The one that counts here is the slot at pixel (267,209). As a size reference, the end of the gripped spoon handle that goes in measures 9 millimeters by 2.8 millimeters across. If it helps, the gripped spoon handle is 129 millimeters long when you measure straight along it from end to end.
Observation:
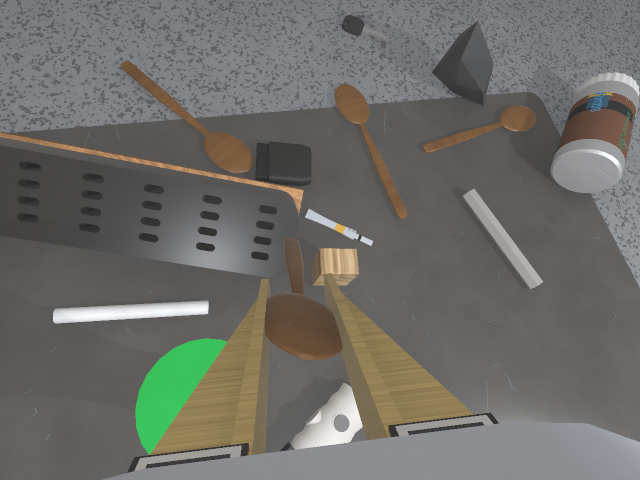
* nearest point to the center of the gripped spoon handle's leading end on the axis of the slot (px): (267, 209)
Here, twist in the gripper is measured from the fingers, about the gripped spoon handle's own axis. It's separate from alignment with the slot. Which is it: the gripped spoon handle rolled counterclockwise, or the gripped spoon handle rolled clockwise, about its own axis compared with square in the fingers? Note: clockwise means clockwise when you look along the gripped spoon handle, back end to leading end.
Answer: clockwise
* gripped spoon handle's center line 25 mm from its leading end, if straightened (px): (292, 250)
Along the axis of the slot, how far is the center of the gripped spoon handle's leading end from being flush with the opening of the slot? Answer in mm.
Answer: Can't tell exactly from nearly end-on: probably 0 to 7 mm. A side view would help.
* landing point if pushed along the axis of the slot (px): (291, 239)
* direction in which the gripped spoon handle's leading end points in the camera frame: [-0.10, -0.23, 0.97]
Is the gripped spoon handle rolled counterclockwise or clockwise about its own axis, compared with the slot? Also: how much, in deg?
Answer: 4° clockwise
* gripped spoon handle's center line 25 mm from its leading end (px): (292, 250)
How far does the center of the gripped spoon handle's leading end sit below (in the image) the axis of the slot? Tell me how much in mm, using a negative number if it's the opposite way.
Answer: 17
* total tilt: 0°
